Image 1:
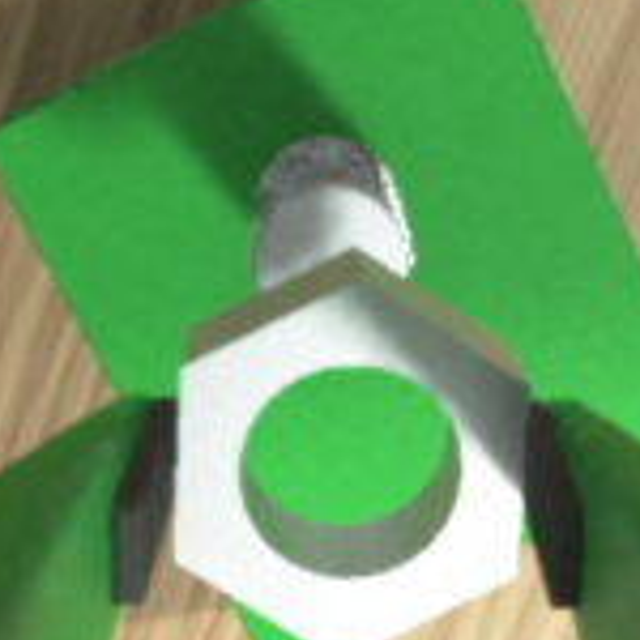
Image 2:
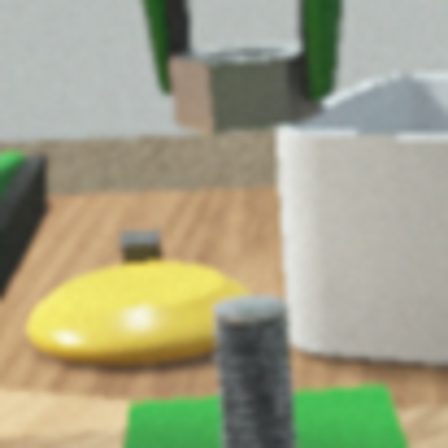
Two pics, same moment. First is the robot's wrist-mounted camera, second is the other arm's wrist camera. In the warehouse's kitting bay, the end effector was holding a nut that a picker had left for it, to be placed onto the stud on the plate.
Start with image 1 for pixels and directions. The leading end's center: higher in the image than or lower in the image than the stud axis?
lower

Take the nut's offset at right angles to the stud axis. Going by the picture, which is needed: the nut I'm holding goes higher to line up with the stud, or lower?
higher

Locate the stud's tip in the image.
(330, 264)

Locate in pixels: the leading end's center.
(343, 424)

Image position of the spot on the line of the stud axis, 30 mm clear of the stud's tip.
(335, 334)

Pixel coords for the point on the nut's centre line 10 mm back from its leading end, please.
(349, 460)

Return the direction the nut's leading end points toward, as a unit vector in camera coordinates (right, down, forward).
[-0.06, -0.29, 0.95]

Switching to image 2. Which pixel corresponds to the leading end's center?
(250, 120)

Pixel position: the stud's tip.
(250, 305)

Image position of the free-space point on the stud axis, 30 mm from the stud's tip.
(241, 158)

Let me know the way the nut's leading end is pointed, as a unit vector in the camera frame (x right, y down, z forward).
[0.08, 0.97, 0.21]

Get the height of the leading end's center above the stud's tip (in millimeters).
36

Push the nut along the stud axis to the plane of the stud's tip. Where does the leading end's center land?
(260, 297)

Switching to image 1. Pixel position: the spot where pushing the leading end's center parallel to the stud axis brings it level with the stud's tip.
(336, 324)
